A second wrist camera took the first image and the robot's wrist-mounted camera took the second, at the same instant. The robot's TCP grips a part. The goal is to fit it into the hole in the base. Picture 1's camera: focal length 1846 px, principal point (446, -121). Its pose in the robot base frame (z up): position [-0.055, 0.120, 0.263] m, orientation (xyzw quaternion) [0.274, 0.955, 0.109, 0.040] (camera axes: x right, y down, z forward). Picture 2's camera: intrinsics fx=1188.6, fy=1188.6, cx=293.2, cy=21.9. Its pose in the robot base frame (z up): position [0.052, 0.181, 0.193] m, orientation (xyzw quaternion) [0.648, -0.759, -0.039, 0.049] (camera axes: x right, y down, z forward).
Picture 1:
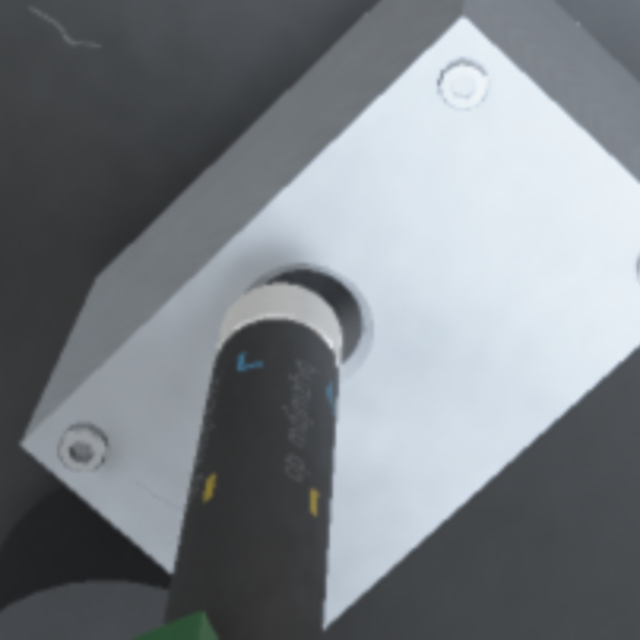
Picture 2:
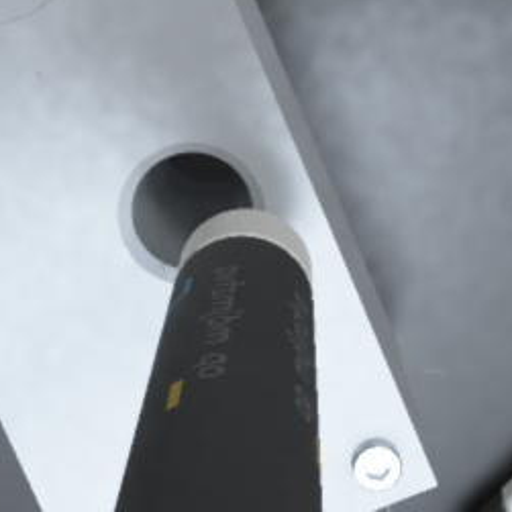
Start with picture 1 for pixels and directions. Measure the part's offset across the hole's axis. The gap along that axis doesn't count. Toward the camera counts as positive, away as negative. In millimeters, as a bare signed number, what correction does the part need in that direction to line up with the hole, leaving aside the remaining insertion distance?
-6.1
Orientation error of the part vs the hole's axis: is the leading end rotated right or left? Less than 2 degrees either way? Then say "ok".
left
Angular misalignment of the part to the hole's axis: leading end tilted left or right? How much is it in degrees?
left, 2.5 degrees
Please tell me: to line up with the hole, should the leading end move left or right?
right
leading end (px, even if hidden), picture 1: (281, 335)
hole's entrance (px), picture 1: (304, 328)
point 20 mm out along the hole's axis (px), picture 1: (286, 415)
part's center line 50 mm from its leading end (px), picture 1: (244, 621)
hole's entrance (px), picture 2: (191, 214)
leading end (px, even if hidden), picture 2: (246, 269)
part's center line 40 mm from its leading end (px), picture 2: (222, 484)
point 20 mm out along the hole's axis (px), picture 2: (178, 274)
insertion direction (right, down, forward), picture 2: [-0.02, -0.12, 0.99]
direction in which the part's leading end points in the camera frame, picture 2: [0.00, -0.16, 0.99]
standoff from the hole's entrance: 14.2 mm
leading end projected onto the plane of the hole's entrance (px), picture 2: (248, 228)
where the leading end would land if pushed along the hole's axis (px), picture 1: (293, 278)
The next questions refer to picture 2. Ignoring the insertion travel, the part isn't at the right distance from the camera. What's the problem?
It's too far from the camera.
